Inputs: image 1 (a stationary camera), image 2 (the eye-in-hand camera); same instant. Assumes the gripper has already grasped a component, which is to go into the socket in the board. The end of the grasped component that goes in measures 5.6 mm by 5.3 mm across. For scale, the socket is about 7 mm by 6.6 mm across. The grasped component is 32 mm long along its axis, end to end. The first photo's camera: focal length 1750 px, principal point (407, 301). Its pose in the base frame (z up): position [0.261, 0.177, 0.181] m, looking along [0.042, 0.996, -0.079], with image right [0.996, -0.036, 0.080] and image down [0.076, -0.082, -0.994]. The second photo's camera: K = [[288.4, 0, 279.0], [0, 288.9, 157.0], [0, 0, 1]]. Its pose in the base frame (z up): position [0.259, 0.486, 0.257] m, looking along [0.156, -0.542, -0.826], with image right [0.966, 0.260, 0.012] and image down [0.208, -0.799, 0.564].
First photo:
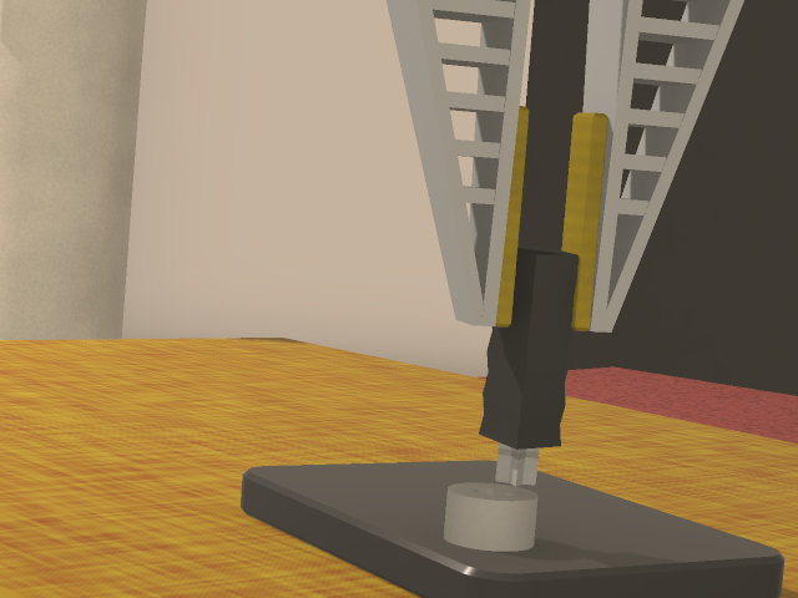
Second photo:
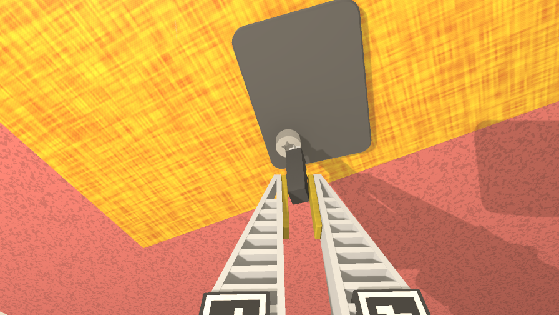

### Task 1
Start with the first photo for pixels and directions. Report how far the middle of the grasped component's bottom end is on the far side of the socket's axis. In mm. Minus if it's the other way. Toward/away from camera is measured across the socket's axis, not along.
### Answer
1.1

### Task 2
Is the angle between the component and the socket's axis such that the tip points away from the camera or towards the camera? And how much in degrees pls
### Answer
away, 4°

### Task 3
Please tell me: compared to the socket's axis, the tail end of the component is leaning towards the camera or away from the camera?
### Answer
towards

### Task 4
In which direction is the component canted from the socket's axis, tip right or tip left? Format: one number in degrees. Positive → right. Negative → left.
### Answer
-1
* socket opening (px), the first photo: (492, 491)
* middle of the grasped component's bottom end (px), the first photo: (515, 481)
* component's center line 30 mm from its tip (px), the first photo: (537, 266)
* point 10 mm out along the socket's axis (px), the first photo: (498, 419)
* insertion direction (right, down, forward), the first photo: [-0.08, 0.99, 0.08]
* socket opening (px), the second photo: (288, 147)
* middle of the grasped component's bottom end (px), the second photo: (295, 148)
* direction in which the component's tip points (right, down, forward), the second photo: [0.00, -0.62, 0.78]
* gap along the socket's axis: 1.5 mm
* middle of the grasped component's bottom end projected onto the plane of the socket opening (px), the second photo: (294, 147)
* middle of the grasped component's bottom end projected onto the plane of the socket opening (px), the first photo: (514, 492)

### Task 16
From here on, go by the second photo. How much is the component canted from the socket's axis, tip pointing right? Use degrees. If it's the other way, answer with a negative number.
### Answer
1

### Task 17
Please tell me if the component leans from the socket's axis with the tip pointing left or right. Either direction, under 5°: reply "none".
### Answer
none
